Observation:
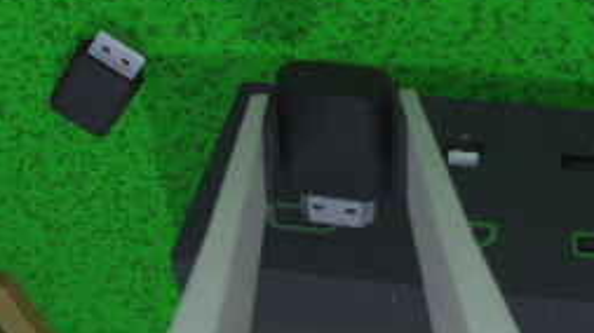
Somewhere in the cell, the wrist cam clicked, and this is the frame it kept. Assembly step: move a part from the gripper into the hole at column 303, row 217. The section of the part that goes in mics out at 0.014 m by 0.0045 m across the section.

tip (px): (337, 216)
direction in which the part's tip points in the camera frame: [0.02, 0.79, 0.62]
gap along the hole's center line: 7 mm
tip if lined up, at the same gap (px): (301, 193)
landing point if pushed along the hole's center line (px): (338, 240)
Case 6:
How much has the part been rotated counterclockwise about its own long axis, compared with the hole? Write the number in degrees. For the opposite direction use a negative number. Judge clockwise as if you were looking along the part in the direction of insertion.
-1.4
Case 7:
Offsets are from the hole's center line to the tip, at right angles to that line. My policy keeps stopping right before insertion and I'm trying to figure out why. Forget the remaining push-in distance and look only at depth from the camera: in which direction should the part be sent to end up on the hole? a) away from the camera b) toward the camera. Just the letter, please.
a
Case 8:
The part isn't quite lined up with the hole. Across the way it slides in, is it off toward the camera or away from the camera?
toward
